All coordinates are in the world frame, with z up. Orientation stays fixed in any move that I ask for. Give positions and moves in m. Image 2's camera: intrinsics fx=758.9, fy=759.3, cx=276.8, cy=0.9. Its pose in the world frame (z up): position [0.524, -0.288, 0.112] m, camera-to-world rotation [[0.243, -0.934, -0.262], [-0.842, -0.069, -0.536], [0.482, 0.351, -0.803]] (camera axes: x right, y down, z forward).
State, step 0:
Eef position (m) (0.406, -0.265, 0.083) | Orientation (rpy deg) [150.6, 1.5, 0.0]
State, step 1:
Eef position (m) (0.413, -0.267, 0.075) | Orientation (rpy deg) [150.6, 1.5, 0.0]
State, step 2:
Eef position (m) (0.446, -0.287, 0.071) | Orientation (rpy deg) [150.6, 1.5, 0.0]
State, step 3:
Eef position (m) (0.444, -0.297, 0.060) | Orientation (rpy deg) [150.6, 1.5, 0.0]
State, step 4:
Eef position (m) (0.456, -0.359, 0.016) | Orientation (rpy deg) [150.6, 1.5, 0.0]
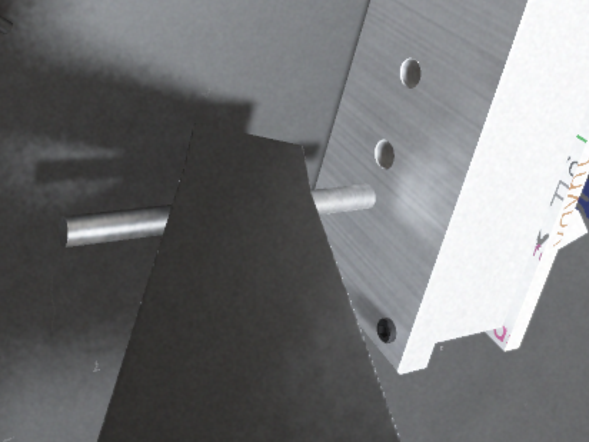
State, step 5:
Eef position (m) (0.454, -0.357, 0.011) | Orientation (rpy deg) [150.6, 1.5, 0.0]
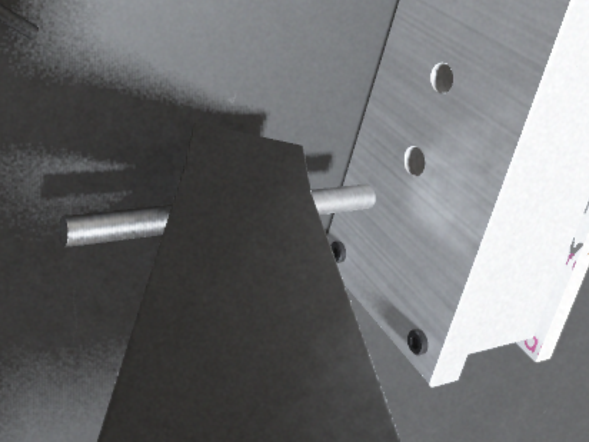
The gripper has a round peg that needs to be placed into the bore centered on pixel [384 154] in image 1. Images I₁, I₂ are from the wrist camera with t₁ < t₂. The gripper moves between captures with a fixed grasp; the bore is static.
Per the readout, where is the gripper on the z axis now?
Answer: 0.011
